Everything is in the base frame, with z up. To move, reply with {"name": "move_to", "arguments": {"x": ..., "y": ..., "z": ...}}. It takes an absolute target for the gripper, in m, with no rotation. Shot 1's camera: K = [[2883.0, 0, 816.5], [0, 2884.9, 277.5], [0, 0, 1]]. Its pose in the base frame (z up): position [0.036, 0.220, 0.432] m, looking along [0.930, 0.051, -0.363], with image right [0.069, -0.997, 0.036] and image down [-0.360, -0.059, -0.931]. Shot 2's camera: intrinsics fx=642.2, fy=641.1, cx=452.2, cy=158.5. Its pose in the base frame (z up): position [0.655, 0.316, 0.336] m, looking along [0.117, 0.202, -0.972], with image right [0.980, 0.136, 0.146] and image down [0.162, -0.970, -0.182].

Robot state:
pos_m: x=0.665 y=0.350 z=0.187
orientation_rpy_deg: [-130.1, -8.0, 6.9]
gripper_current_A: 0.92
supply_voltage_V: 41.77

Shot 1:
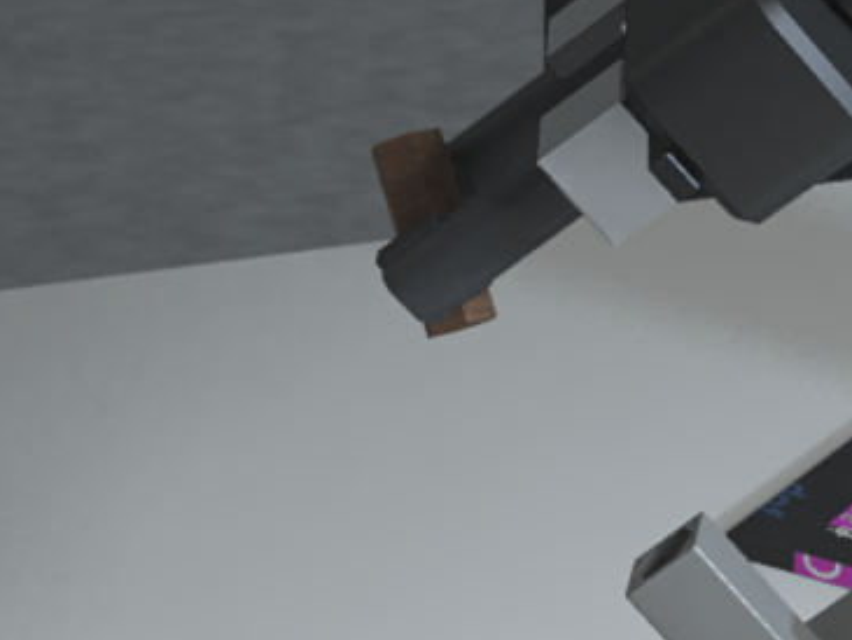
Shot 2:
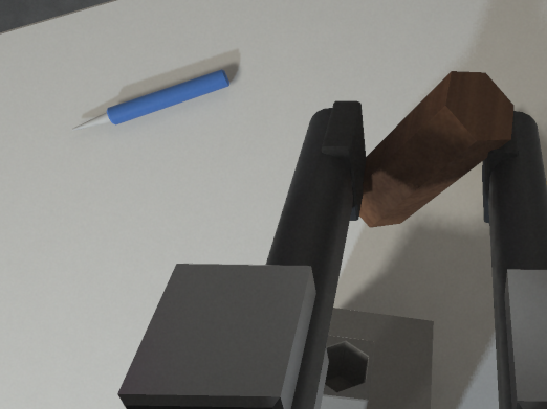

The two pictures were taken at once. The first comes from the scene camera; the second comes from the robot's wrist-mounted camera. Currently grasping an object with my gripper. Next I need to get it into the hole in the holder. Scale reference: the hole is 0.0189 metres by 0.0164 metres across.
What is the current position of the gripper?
x=0.665 y=0.350 z=0.187
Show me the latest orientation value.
[-130.1, -8.0, 6.9]
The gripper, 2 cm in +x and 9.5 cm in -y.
{"name": "move_to", "arguments": {"x": 0.685, "y": 0.255, "z": 0.187}}
